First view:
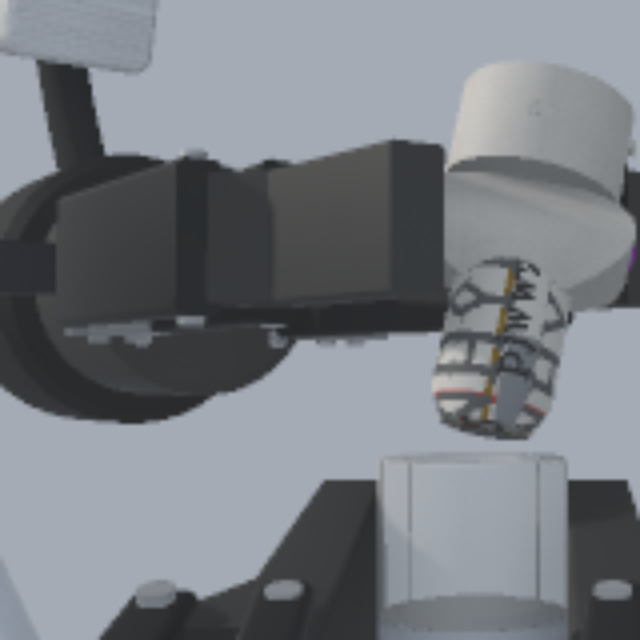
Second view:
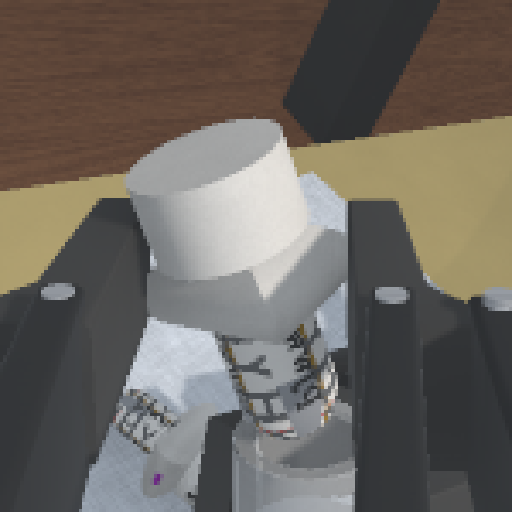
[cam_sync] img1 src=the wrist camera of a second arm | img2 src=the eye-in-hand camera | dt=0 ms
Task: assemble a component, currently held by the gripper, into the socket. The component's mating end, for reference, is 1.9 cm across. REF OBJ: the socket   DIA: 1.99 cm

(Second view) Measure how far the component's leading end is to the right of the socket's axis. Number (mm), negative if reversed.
-2

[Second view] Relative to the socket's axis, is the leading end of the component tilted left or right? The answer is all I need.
Right

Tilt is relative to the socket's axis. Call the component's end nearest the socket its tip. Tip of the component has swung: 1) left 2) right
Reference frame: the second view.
2

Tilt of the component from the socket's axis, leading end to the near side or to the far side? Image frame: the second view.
Far side

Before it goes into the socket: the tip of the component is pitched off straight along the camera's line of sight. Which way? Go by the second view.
Away from the lens
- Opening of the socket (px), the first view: x=474, y=457
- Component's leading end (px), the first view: x=485, y=428
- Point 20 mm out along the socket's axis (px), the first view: x=474, y=327
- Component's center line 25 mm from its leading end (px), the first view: x=515, y=277
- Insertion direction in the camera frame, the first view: [0.00, 1.00, -0.04]
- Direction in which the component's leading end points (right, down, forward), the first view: [-0.18, 0.94, -0.29]
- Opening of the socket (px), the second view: x=308, y=435
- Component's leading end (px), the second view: x=297, y=415
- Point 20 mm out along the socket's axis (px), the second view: x=308, y=340
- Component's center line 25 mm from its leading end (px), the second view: x=257, y=304
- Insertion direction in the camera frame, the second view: [0.00, 0.97, 0.25]
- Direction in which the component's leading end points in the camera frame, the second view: [0.29, 0.90, 0.32]
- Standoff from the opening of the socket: 4 mm
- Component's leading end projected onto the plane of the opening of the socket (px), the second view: x=297, y=435
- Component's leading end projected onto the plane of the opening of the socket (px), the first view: x=484, y=457
